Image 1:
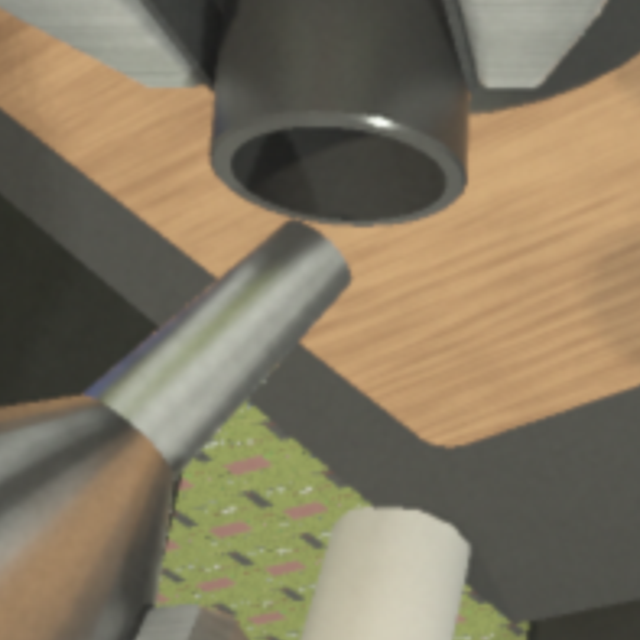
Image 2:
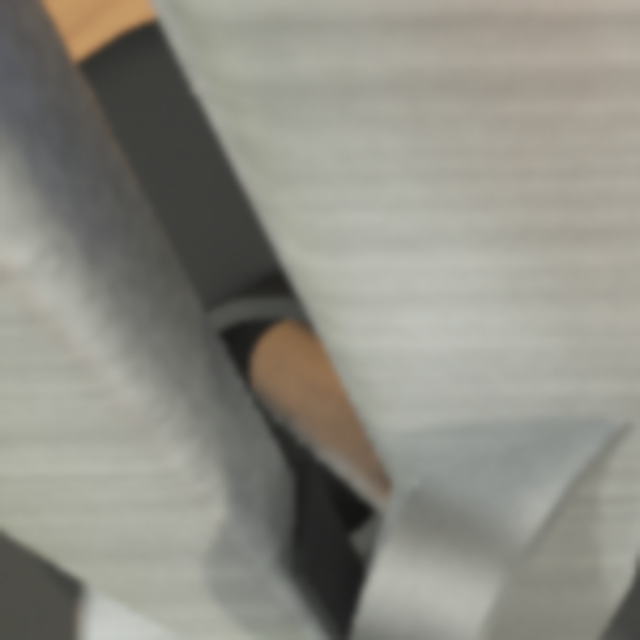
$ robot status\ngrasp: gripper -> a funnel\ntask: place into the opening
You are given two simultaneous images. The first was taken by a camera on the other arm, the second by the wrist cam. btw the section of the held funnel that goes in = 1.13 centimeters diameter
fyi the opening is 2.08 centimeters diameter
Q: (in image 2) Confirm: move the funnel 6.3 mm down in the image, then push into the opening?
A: Not yet. Swing the funnel's back end 34 degrees left and 15 degrees up in the image, pivoting on its tip. Then make that move, and slide it straight in.
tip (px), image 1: [316, 254]
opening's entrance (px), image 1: [340, 177]
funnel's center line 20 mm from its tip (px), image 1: [178, 389]
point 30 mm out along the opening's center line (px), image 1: [321, 476]
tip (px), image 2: [297, 371]
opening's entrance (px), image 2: [284, 437]
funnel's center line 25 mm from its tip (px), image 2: [442, 478]
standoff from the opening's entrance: 5.7 mm
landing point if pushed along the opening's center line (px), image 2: [306, 365]
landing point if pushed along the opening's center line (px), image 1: [320, 203]
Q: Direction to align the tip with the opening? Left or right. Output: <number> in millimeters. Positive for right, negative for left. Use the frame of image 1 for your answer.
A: 1.8
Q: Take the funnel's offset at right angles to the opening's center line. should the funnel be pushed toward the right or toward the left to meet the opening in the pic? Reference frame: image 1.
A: toward the right
